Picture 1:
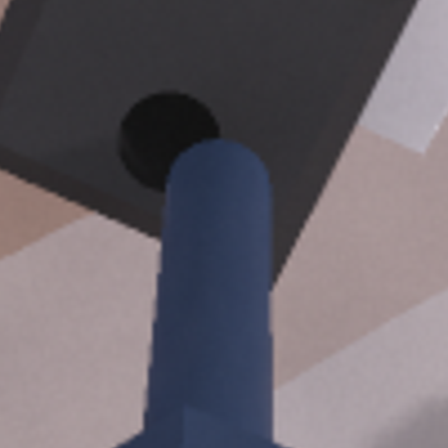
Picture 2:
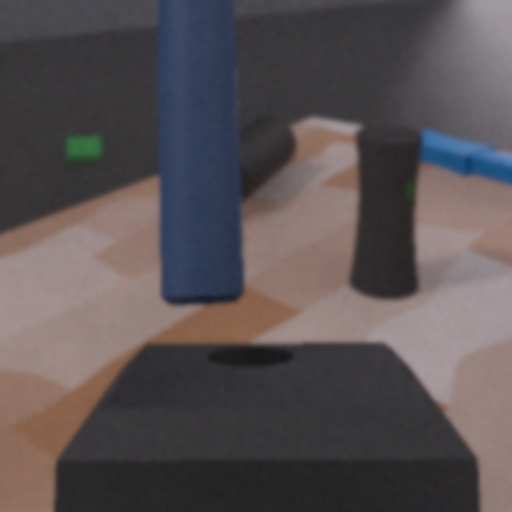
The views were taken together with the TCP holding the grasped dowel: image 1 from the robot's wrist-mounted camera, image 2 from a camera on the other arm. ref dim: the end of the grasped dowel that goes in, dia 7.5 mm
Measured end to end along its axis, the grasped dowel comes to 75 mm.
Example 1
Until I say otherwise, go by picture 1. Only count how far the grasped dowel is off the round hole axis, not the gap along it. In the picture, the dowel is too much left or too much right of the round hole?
Too much right
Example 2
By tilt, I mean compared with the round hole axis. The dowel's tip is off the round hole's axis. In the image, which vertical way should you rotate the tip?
Down
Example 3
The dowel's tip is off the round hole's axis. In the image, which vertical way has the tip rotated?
Up
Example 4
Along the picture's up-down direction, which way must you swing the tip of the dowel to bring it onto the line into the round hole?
Downward
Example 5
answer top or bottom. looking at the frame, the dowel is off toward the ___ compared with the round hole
bottom
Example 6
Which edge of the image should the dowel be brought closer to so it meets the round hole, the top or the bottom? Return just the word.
top
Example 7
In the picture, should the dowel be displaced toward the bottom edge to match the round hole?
No
